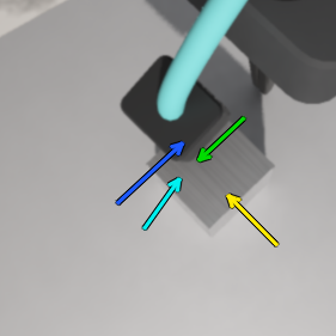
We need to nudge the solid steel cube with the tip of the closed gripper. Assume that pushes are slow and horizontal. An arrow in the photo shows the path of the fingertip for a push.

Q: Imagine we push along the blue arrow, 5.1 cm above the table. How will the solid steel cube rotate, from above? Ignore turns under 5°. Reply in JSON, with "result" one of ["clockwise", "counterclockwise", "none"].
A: {"result": "clockwise"}
